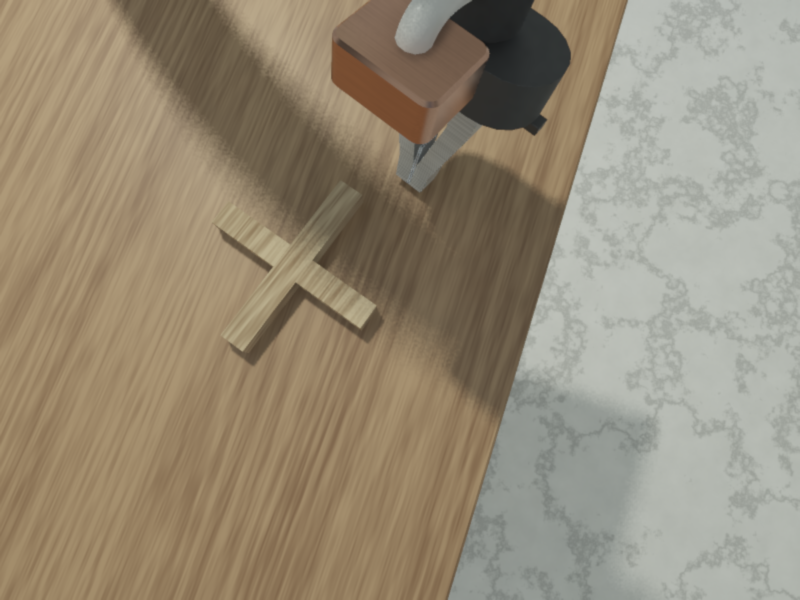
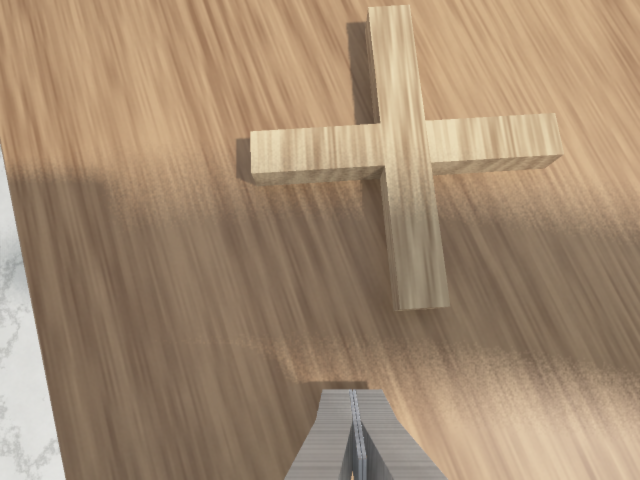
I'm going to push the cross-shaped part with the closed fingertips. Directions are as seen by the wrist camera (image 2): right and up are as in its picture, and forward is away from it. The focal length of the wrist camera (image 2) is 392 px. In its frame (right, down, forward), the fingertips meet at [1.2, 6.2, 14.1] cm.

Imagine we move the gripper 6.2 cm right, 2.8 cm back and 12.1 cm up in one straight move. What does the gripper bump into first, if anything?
Nothing
